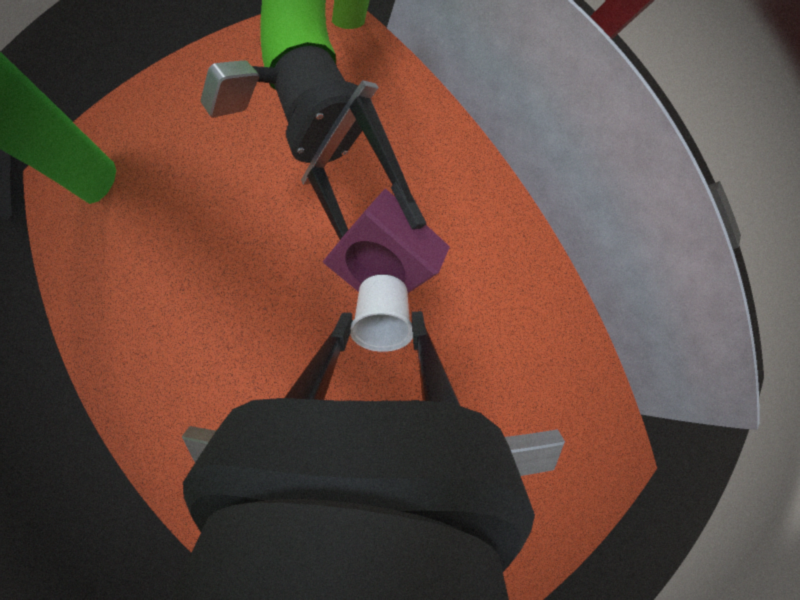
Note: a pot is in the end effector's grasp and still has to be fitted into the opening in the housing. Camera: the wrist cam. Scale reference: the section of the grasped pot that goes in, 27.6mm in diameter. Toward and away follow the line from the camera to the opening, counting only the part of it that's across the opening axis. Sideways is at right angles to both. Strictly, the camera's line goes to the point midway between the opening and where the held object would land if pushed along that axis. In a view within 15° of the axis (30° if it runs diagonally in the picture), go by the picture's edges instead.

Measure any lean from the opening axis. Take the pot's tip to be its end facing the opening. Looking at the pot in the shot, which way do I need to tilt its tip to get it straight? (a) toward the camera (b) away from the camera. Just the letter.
a
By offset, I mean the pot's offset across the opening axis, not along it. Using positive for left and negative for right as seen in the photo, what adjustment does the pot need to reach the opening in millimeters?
+12 mm
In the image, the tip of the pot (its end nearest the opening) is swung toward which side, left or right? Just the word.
left
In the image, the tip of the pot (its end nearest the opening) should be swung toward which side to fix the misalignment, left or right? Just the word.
right
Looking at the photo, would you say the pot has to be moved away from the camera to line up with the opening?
No
